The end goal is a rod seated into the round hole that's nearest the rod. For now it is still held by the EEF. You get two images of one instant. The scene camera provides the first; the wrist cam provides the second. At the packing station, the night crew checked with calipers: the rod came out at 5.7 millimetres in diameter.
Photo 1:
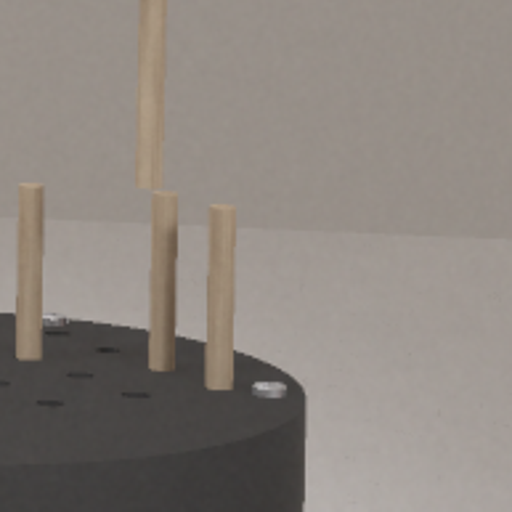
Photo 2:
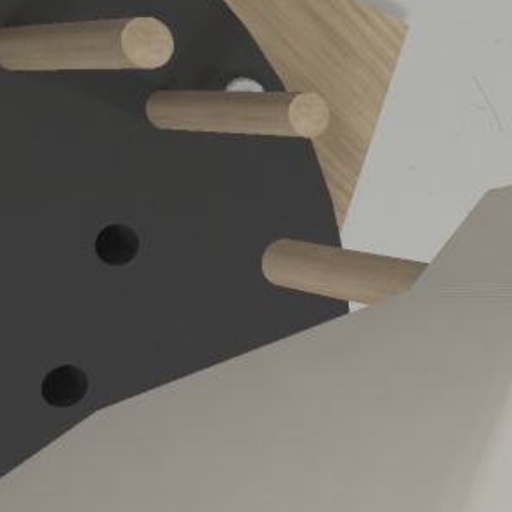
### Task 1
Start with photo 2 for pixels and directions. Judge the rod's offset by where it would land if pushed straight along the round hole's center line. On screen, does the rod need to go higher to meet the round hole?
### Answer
No

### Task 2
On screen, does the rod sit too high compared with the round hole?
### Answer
Yes

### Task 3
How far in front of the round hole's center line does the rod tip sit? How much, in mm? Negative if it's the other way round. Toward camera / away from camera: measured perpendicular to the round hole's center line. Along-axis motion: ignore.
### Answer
-0.5
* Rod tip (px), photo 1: [148, 187]
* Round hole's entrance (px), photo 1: [135, 395]
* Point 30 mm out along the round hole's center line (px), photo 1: [138, 253]
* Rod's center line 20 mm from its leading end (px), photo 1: [150, 92]
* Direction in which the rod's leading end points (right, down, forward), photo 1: [-0.02, 1.00, 0.03]
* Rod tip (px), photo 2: [284, 262]
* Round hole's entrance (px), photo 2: [117, 244]
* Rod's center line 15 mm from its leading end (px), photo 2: [355, 276]
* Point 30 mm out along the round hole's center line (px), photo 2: [219, 266]
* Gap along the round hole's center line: 43.8 mm
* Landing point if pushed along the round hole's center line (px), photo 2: [124, 231]
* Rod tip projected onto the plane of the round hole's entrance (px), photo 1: [145, 394]
